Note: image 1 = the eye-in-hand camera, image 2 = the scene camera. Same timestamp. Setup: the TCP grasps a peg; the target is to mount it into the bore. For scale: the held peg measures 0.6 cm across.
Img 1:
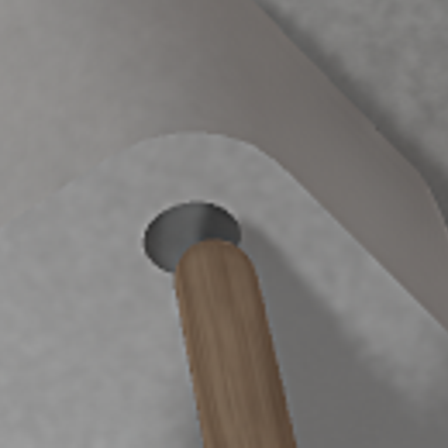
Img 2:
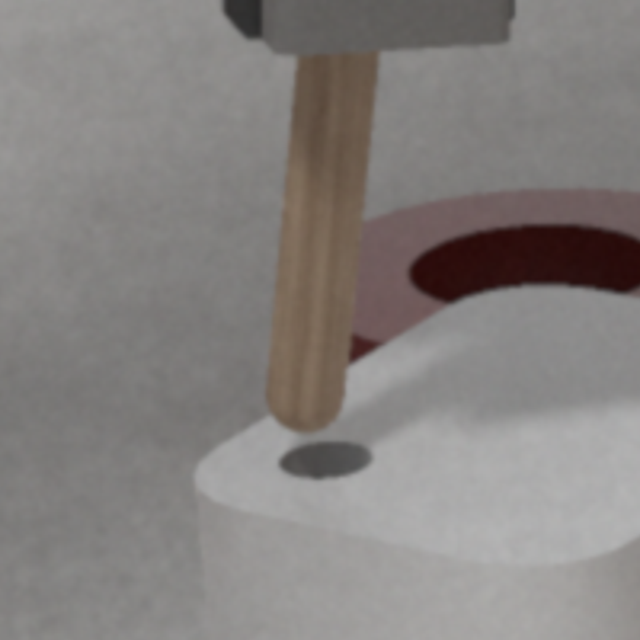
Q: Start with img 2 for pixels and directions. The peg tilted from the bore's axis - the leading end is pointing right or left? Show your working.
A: Leading end at [301, 430]
20 mm back along its center line: [326, 178]
If it were straight, that would be at [281, 180]
The difference has a component of 45.2 px right
At about 13.53 px/mm, that's 45.2 / 13.53 = 3.3 mm
Its rear end leans asin(3.3 / 20) = 9° that way, so its leading end points left
=> Left
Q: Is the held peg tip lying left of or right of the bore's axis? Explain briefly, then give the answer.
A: Leading end at [301, 430], bore at [326, 460]
Gap along the axis ≈ 2.5 mm
Pushed straight in, it lands at [304, 460]
Its miss has a component of 21.8 px left
Scale that way ≈ 13.01 px/mm
Offset = 21.8 / 13.01 = 1.7 mm
=> Left
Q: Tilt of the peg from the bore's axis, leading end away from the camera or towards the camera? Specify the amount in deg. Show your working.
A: If it were straight, the peg would be seen about 67° from end-on
It's seen about 69° from end-on
Its rear end leans 69 - 67 = 2° away from the camera, so its leading end points towards the camera
=> Towards, 2°
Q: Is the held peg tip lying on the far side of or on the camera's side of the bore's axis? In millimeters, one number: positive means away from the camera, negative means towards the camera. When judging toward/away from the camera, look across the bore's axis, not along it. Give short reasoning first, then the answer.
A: Img 2: leading end at [301, 430], bore at [326, 460]
Img 1: leading end at [209, 247], bore at [192, 239]
Let g be the gap along the axis, d the offset away from img 2's camera, and s the offset to the right in img 2
s ≈ -1.7 mm
In img 2 it looks 2.4 mm out along the axis: 0.92 g + 0.39 d = 2.4
In img 1 it looks 1.0 mm across the axis (right is positive): 0.88 d - 0.47 s = 1.0
Solving: g = 2.5 mm, d = 0.2 mm
=> 0.2
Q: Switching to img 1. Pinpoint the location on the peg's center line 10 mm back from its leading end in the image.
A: [234, 372]
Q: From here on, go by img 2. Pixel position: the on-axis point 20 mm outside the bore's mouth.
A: [306, 211]
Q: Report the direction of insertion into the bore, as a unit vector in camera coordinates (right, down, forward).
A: [0.06, 0.88, 0.47]
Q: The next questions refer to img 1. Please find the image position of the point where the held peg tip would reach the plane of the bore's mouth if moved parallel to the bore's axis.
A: [202, 223]
